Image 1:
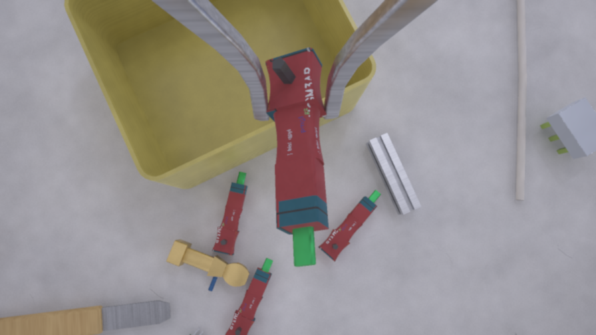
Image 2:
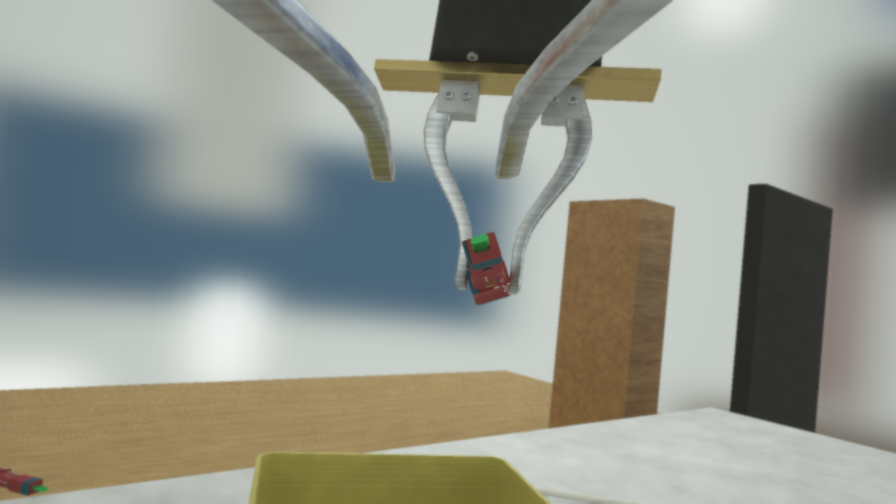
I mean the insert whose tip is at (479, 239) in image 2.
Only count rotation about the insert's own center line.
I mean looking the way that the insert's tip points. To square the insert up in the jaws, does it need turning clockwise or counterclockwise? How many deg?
23 deg counterclockwise
